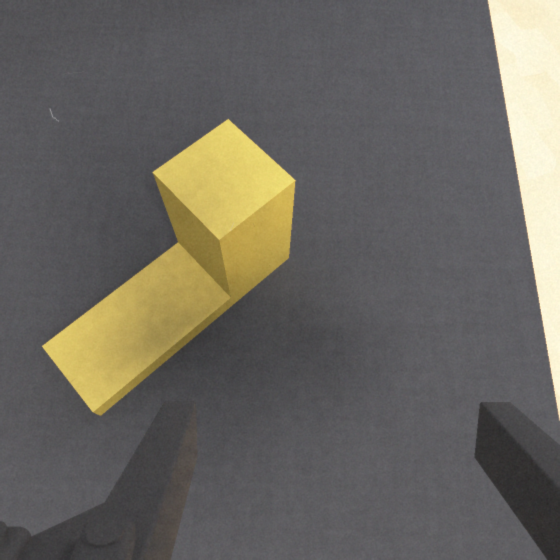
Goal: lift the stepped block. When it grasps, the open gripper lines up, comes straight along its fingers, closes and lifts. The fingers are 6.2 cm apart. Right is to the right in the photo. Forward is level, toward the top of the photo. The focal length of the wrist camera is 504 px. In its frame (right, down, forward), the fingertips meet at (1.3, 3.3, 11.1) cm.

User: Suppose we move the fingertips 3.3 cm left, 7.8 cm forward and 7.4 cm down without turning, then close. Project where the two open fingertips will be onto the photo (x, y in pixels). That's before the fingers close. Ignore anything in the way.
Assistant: (152, 253) and (302, 254)

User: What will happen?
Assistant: It slips out as the fingers close.

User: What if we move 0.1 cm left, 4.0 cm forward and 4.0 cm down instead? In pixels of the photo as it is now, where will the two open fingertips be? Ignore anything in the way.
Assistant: (218, 316) and (409, 317)

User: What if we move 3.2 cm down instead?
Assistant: (212, 443) and (433, 443)

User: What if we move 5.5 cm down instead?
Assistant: (221, 449) and (413, 449)

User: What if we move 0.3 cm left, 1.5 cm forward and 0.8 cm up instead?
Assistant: (181, 356) and (465, 357)

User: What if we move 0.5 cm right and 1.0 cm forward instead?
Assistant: (220, 386) and (491, 387)

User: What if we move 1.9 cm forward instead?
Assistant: (202, 345) and (464, 346)

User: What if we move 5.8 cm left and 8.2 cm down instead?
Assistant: (68, 455) and (237, 455)
